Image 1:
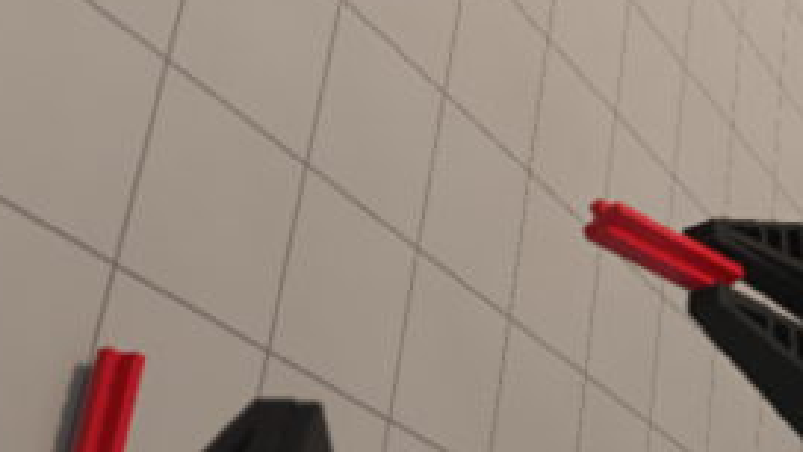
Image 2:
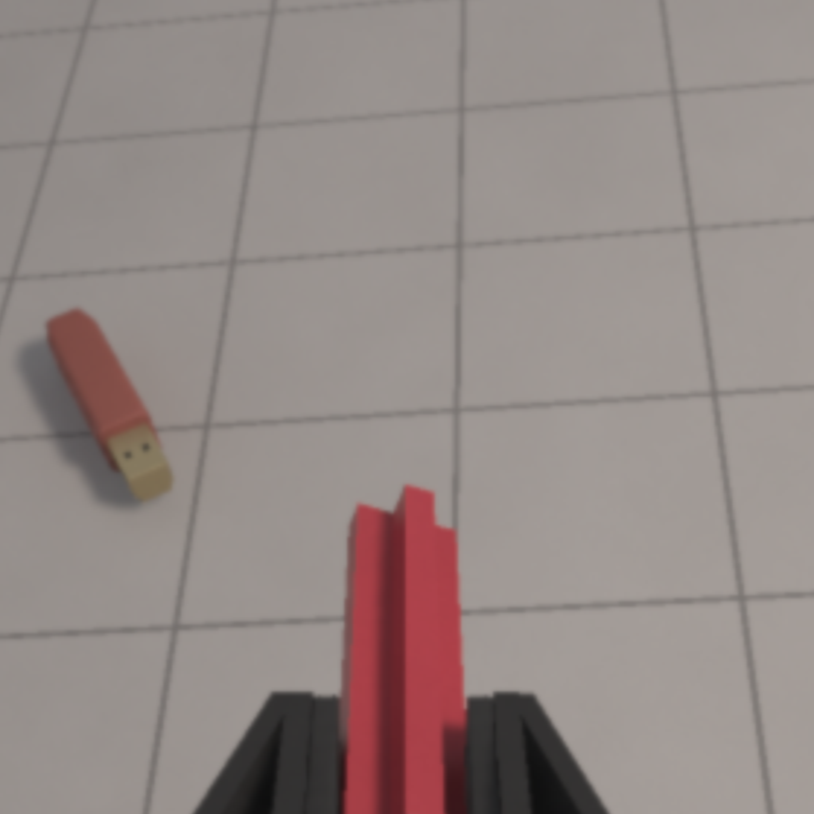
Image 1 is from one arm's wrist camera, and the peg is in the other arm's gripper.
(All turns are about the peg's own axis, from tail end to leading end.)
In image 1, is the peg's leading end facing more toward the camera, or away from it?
toward

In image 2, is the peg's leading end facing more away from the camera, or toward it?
away

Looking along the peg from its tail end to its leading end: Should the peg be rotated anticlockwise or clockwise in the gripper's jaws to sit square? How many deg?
anticlockwise, 19°
